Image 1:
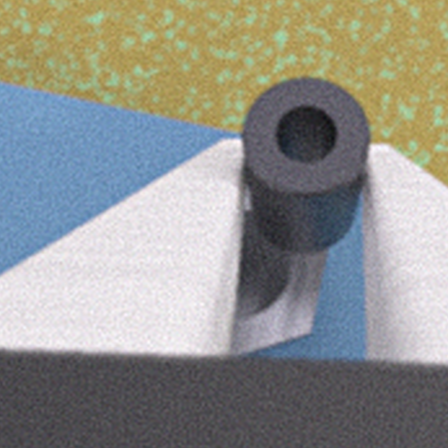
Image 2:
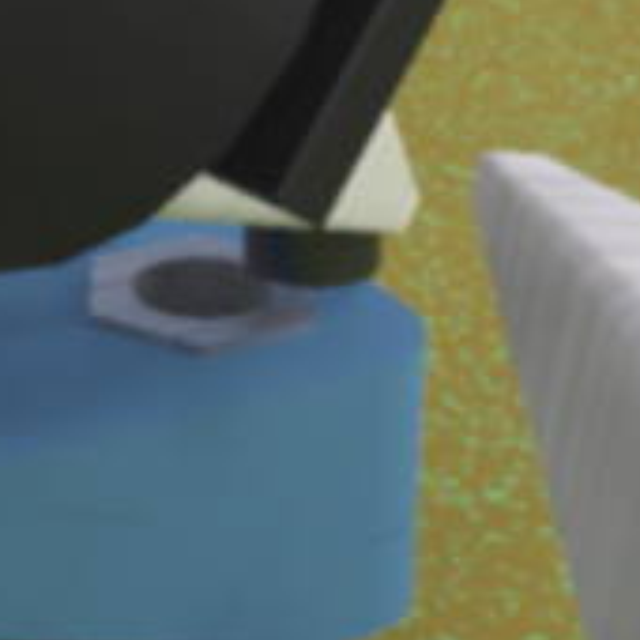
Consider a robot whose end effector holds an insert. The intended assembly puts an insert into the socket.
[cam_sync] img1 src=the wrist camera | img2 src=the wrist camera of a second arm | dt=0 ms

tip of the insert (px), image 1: [303, 201]
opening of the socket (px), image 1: [235, 263]
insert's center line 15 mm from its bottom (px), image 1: [305, 160]
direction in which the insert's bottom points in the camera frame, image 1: [-0.02, 0.40, 0.92]
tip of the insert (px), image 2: [311, 258]
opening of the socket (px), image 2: [201, 287]
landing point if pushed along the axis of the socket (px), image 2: [310, 296]
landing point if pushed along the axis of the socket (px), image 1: [303, 211]
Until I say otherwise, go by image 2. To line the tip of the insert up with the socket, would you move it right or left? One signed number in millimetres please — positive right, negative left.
-11
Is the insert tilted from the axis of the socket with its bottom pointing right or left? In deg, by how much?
0 deg
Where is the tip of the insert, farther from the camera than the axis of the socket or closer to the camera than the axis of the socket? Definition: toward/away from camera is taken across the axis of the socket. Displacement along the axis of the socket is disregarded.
closer
